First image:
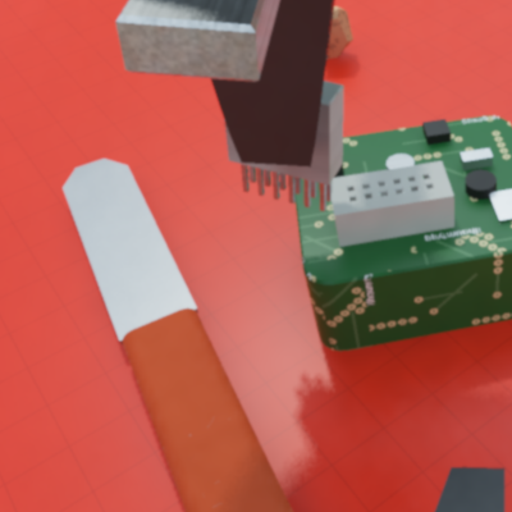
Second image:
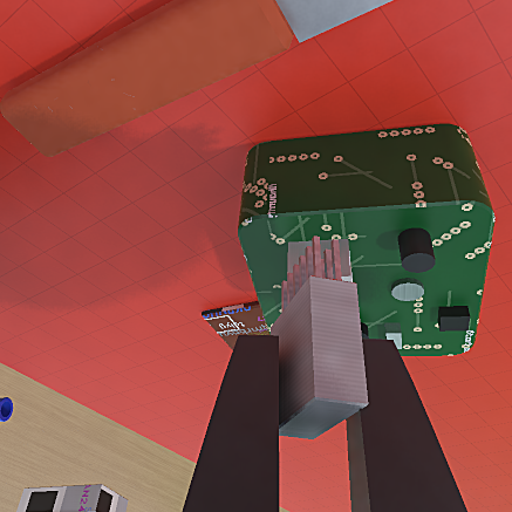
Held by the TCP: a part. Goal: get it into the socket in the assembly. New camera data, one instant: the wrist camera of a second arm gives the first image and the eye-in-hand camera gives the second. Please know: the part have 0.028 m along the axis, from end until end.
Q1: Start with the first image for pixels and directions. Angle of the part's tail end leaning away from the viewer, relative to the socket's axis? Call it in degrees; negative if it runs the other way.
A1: 1
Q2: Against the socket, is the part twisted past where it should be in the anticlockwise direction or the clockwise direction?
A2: clockwise
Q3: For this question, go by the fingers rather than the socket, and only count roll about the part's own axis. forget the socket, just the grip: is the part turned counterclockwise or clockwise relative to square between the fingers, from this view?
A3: clockwise
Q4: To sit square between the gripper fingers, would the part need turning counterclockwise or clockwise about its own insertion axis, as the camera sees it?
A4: Counterclockwise
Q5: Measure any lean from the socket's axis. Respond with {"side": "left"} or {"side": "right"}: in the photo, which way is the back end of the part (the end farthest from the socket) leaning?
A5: {"side": "right"}
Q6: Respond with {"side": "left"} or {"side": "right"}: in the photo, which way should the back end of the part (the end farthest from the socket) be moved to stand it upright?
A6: {"side": "left"}
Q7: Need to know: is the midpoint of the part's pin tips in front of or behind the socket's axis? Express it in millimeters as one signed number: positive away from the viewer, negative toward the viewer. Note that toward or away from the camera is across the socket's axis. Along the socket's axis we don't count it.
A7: -1.3
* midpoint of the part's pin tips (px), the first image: (287, 195)
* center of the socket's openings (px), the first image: (390, 187)
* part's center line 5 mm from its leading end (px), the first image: (286, 177)
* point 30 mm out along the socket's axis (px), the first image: (378, 71)
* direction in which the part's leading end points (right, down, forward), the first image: [-0.11, 0.73, 0.68]
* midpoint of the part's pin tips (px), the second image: (308, 262)
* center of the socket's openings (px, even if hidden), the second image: (324, 313)
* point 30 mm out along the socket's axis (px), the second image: (329, 459)
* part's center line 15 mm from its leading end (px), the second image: (311, 340)
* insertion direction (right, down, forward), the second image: [0.10, -0.69, 0.72]
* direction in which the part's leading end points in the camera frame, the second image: [0.06, -0.78, 0.62]
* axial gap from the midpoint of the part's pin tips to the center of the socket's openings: 3.2 mm
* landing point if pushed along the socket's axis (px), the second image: (308, 249)
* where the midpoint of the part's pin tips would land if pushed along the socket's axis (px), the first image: (290, 206)
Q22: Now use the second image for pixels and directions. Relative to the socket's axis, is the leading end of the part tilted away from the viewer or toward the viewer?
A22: toward
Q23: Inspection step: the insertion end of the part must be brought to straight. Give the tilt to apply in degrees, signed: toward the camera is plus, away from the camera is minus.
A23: -8°
